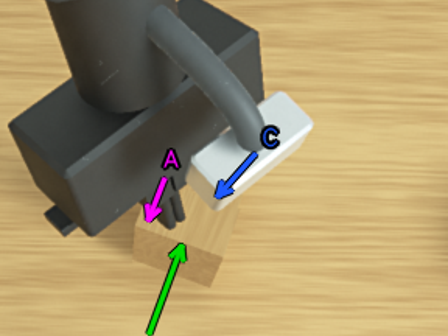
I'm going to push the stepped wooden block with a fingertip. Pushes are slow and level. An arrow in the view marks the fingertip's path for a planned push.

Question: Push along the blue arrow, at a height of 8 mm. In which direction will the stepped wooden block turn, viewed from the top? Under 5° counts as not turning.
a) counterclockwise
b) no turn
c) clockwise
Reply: b
